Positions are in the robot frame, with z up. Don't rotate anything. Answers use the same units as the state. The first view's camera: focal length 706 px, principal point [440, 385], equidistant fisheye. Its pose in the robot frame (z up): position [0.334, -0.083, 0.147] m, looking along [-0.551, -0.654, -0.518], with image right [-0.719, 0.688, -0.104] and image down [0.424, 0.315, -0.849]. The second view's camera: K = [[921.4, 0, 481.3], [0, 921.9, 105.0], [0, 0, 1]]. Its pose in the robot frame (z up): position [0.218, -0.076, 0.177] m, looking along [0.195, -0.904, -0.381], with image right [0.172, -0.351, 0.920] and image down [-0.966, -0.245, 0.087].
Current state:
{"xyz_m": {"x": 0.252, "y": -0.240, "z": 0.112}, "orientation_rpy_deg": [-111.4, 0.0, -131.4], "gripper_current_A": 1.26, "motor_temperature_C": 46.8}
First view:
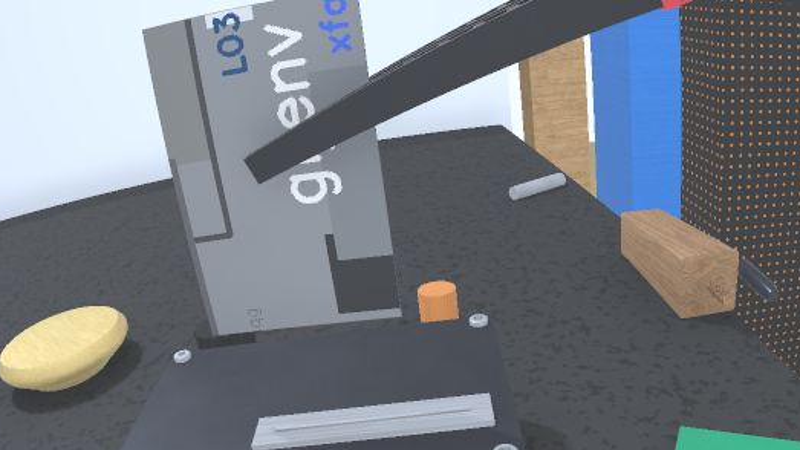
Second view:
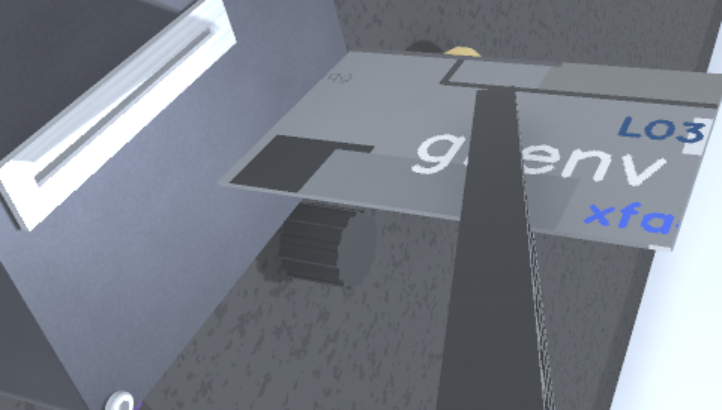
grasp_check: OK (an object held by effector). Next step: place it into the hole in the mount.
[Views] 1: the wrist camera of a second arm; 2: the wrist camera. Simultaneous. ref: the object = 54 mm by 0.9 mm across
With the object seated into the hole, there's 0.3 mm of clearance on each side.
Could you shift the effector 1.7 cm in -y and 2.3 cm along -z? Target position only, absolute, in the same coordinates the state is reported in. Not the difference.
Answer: {"x": 0.252, "y": -0.257, "z": 0.089}
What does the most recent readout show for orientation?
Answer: [-111.4, 0.0, -131.4]
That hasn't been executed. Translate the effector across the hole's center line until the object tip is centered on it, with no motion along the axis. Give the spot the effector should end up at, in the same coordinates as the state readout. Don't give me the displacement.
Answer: {"x": 0.248, "y": -0.222, "z": 0.112}
